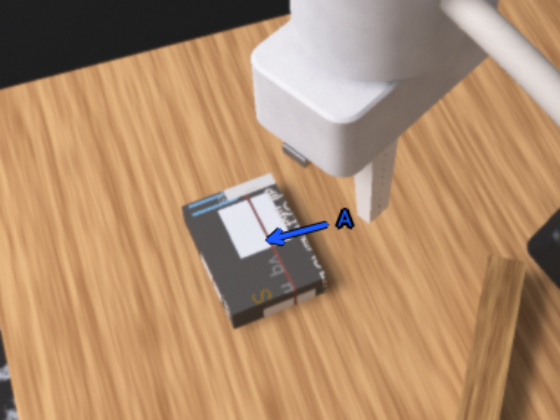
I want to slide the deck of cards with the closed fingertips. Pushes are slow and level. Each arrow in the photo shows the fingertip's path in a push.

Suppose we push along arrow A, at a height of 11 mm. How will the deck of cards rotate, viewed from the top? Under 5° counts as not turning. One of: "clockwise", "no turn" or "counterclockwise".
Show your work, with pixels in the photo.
The push goes from (325, 224) to (269, 239).
In the photo, it goes mostly left.
The center of mass is at (253, 248).
The push's line passes through the center of mass.
Pushing left, through the center of mass, slides it with almost no turn.
Answer: no turn
